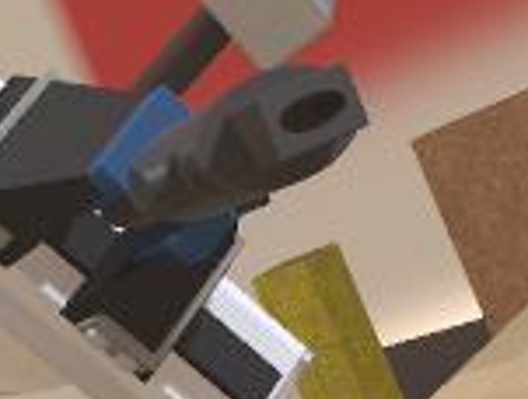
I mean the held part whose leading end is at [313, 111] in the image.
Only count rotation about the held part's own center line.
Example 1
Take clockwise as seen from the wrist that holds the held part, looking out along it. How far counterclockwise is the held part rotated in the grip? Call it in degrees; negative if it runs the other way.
27

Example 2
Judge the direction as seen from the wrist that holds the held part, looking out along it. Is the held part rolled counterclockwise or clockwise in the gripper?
Counterclockwise

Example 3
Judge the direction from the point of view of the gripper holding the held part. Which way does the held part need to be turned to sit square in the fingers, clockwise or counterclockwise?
Clockwise

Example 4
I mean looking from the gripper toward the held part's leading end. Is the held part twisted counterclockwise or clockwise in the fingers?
Counterclockwise

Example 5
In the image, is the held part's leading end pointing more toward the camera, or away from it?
Toward
